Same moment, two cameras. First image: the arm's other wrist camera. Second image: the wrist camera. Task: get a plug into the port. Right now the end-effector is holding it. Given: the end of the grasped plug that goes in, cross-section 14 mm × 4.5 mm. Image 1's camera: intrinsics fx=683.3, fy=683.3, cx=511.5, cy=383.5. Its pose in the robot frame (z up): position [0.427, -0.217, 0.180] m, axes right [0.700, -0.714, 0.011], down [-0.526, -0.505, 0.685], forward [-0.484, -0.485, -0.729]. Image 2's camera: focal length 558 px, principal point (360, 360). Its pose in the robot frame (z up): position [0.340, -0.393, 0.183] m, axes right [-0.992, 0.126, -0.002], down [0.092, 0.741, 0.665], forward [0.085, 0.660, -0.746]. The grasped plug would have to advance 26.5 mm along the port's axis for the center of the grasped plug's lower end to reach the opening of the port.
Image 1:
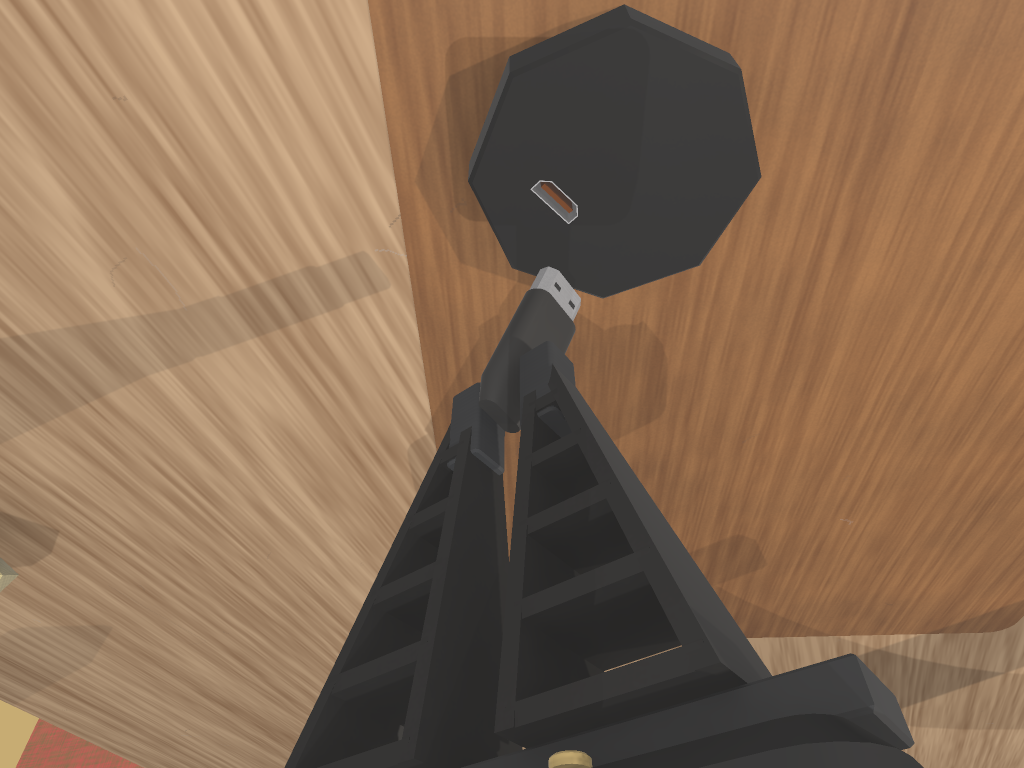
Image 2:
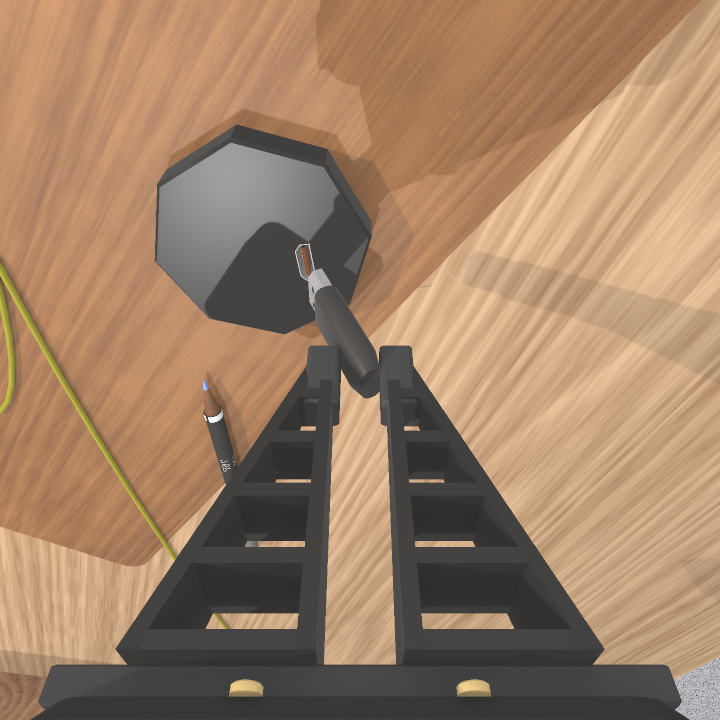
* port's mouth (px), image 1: (557, 200)
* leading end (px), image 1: (563, 286)
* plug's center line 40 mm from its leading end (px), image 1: (502, 409)
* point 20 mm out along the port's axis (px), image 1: (562, 239)
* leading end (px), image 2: (315, 287)
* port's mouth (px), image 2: (305, 263)
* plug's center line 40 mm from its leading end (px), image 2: (368, 378)
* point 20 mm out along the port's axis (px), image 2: (300, 295)
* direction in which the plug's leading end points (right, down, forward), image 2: [-0.40, -0.68, 0.61]
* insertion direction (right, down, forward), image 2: [0.00, -0.67, 0.75]
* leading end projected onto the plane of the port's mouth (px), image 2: (320, 244)
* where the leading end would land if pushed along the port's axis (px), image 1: (557, 231)

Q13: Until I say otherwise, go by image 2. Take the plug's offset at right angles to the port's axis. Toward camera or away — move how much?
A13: 8.5 mm away from the camera.

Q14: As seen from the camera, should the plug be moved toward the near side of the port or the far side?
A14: far

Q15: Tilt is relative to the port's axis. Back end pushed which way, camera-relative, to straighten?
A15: Toward the camera.

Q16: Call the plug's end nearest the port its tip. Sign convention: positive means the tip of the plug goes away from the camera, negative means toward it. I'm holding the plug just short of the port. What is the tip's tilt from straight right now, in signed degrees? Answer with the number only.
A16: -2

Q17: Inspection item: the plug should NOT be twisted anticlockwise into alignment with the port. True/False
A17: False

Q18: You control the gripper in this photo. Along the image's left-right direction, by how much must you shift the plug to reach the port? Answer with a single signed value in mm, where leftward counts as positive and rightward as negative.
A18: +4.2 mm

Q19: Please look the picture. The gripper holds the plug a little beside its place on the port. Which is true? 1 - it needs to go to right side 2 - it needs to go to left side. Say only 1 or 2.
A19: 2
